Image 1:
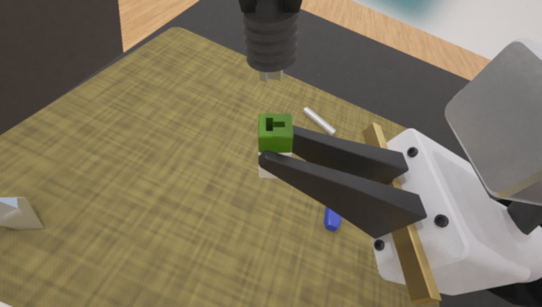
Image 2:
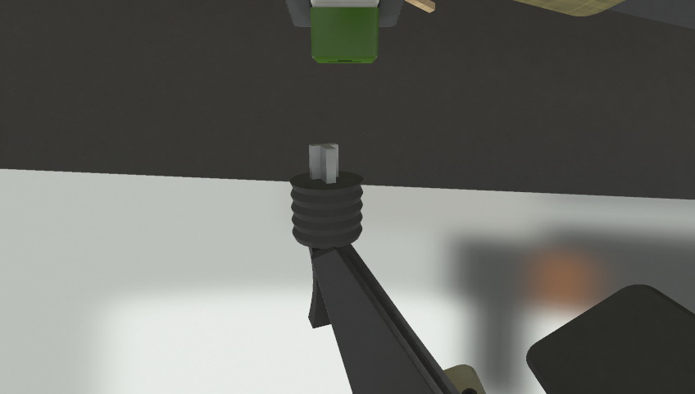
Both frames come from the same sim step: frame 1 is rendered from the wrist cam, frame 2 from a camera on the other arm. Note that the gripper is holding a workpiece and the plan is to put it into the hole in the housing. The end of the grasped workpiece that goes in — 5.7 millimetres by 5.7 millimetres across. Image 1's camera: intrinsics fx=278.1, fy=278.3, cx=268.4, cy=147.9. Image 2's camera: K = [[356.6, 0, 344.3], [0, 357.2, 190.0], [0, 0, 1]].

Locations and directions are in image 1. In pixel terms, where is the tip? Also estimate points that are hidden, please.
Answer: x=272, y=77

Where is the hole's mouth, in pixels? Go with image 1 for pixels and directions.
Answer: x=275, y=124

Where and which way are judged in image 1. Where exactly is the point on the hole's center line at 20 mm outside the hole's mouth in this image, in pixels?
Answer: x=277, y=72

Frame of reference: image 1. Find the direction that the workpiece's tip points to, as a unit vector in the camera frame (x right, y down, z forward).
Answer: [0.04, 0.64, 0.76]

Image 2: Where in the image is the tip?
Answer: x=326, y=146

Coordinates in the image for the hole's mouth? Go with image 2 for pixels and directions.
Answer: x=344, y=61

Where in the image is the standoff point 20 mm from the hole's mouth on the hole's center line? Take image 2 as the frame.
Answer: x=344, y=168

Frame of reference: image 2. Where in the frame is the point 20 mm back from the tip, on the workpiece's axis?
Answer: x=327, y=237

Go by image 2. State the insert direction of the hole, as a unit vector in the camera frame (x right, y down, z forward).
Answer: [0.00, -0.96, -0.27]

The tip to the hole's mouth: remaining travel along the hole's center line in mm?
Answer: 15.8 mm

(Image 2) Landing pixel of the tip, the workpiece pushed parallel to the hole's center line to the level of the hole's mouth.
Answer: x=325, y=61

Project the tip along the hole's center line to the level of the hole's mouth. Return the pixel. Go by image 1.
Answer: x=271, y=116

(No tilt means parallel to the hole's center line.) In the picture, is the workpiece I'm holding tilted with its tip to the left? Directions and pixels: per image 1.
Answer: No

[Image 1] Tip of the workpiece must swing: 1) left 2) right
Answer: 1

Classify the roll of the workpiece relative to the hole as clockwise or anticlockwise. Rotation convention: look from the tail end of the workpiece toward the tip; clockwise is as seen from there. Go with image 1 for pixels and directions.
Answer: clockwise

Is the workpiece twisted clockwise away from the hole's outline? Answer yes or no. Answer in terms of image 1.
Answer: Yes

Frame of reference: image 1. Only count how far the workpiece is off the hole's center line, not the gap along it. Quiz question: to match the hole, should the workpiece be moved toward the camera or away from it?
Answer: Toward it

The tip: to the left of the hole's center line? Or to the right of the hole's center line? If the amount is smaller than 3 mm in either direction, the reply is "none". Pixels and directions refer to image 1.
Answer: none
